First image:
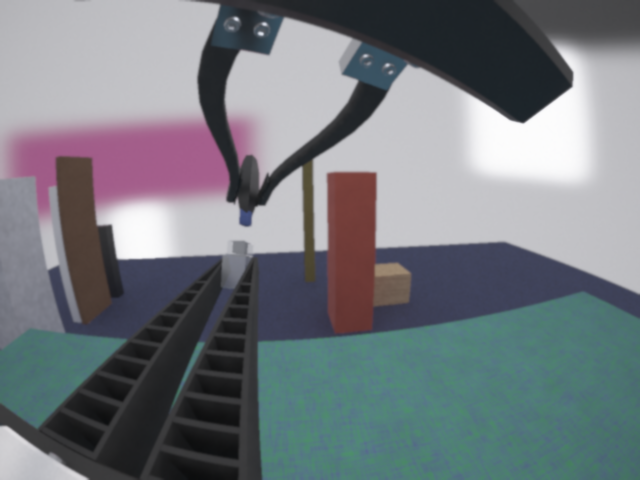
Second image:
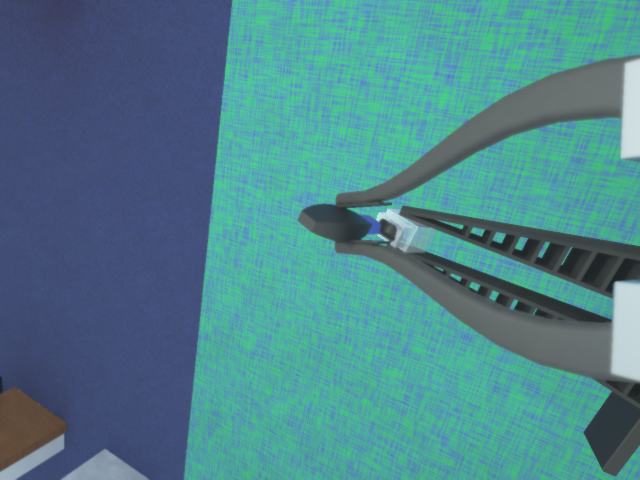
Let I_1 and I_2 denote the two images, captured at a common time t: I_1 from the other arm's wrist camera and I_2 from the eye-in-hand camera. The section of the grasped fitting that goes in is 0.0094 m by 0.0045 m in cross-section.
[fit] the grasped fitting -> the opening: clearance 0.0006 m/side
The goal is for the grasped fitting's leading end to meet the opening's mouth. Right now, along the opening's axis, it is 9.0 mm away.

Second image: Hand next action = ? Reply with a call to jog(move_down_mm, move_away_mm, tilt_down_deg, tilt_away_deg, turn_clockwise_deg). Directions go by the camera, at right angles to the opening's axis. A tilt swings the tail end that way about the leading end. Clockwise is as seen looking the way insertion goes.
jog(1.8, -0.3, -1, 2, -3)
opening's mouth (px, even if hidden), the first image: (241, 242)
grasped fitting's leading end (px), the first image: (245, 225)
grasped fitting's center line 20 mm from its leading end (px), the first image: (248, 189)
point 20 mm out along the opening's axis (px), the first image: (244, 205)
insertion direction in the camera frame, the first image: [-0.04, 0.99, -0.13]
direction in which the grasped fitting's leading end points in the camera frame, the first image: [-0.04, 1.00, -0.08]
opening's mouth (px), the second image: (386, 229)
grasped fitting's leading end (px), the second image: (372, 224)
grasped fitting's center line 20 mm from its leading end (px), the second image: (341, 222)
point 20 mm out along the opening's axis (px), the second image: (355, 227)
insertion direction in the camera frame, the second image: [0.70, 0.01, 0.71]
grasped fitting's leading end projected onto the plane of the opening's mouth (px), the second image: (386, 225)
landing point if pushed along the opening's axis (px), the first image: (244, 242)
